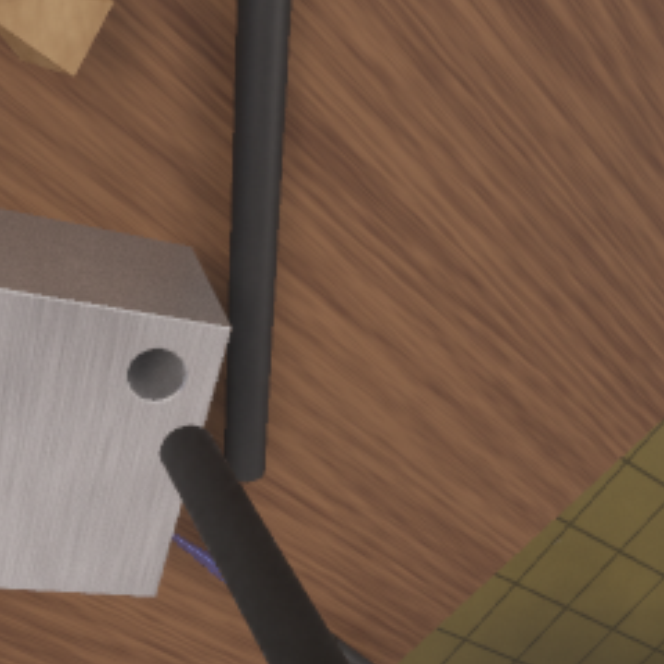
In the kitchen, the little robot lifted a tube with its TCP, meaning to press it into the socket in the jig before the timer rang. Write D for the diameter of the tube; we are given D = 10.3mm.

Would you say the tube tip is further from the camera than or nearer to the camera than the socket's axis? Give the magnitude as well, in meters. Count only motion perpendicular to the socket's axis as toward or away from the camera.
further, 0.002 m
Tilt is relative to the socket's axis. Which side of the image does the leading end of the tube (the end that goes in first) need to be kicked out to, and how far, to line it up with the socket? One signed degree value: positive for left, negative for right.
-5°
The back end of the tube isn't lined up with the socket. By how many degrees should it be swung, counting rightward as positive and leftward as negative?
-5°
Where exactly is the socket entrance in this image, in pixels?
(156, 376)
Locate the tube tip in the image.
(187, 450)
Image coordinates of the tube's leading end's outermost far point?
(195, 471)
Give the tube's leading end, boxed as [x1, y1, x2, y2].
[159, 425, 214, 474]
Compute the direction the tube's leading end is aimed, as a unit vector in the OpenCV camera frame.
[-0.39, -0.61, 0.69]
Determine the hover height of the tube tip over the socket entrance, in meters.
0.024 m
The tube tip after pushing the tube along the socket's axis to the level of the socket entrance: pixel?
(161, 383)
